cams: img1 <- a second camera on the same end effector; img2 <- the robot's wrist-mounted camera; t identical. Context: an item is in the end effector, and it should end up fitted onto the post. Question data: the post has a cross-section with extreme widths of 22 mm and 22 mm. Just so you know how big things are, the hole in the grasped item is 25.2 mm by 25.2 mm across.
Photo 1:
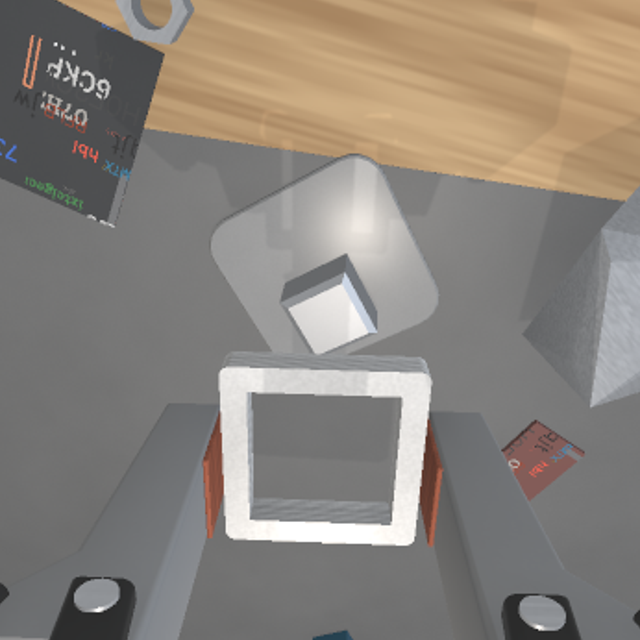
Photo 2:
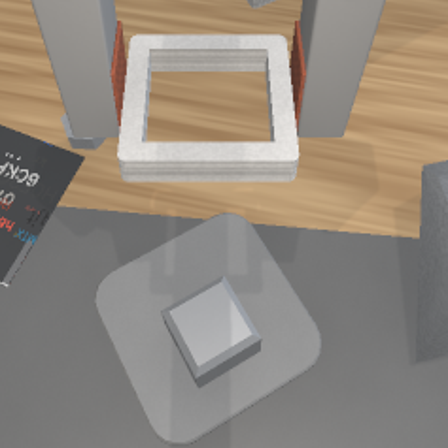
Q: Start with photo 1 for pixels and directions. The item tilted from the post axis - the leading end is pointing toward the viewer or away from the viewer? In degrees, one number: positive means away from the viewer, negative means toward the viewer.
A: 8
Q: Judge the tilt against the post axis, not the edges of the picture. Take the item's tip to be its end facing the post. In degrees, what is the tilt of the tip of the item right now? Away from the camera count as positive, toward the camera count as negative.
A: +8°
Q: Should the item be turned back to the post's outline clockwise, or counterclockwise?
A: counterclockwise
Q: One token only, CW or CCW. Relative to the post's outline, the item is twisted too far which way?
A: CW
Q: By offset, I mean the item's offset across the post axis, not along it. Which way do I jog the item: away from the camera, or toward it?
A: away
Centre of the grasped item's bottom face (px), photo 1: [322, 441]
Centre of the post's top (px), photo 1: [328, 320]
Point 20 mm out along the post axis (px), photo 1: [324, 354]
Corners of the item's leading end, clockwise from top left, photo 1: [224, 350], [427, 356], [409, 522], [231, 516]
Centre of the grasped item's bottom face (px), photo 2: [208, 114]
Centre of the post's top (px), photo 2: [210, 322]
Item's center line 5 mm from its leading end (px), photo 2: [208, 99]
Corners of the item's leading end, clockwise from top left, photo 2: [133, 57], [283, 57], [296, 182], [120, 182]
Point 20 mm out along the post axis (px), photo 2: [207, 302]
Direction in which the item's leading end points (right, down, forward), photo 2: [0.00, 0.68, 0.73]
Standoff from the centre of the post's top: 8.50 cm
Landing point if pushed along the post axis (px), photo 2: [219, 259]
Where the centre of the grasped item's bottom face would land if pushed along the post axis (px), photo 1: [341, 260]
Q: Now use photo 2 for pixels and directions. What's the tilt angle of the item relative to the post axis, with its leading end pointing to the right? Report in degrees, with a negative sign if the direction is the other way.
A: -3
